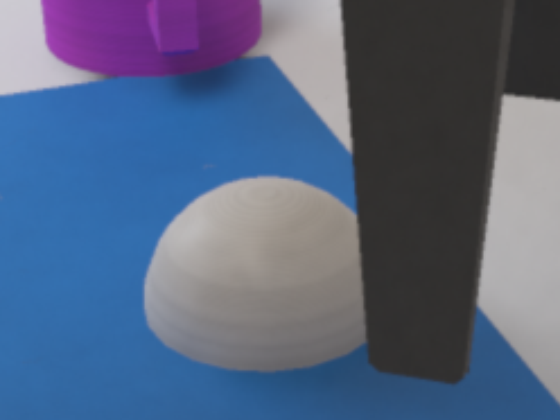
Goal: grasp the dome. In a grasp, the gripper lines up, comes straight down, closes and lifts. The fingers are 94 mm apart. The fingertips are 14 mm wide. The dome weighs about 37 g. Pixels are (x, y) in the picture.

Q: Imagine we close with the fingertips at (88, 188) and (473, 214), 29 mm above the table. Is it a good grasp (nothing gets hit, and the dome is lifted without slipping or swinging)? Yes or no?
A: No
